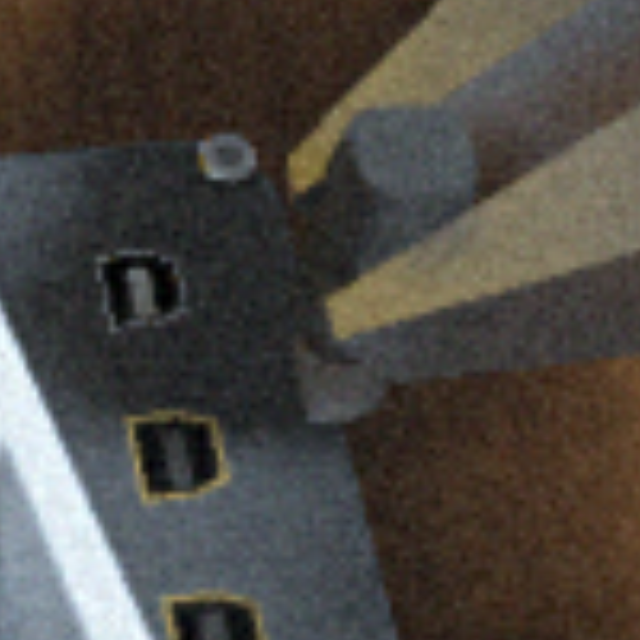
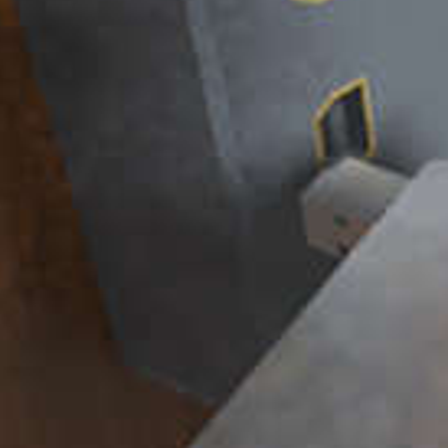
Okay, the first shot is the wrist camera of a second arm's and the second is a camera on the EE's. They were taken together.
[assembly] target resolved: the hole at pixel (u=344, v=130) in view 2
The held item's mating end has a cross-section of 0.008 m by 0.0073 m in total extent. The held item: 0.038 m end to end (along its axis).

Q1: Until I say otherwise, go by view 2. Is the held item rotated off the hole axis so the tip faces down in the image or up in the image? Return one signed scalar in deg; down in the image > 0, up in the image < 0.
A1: -4
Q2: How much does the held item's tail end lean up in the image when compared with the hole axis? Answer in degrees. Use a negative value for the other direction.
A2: -4
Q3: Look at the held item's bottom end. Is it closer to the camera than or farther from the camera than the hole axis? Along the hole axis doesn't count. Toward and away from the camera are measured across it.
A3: Closer
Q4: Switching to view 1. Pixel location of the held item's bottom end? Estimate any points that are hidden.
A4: (335,386)
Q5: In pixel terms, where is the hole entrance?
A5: (178,454)
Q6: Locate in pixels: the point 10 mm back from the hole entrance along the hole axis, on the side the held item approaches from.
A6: (185,404)
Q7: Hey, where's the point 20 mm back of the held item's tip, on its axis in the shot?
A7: (374,268)
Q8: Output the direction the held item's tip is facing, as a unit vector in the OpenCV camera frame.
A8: [-0.04, 0.66, 0.75]
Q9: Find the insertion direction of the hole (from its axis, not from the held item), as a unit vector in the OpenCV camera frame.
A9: [0.02, 0.63, 0.78]
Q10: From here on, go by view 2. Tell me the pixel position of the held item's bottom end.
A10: (327,205)
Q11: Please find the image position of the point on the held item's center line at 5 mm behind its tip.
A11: (362,218)
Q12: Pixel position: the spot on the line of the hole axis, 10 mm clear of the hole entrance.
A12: (411,147)
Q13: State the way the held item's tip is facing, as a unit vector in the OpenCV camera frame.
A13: [-0.75, -0.33, 0.57]
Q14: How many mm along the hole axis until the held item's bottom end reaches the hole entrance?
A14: 11 mm
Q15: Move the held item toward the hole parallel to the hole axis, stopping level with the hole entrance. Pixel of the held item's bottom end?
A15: (253,182)
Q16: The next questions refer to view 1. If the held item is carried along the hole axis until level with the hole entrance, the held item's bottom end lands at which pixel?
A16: (322,441)
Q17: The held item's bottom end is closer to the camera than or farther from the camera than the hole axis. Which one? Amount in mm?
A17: 5 mm farther
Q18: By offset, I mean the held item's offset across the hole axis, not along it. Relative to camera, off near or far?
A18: Far
